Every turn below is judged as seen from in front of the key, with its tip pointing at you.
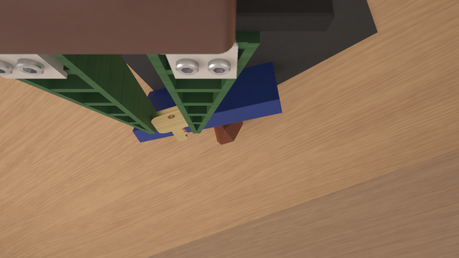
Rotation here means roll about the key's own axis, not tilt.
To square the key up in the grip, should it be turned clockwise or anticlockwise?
Anticlockwise
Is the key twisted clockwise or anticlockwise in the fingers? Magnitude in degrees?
18 deg clockwise
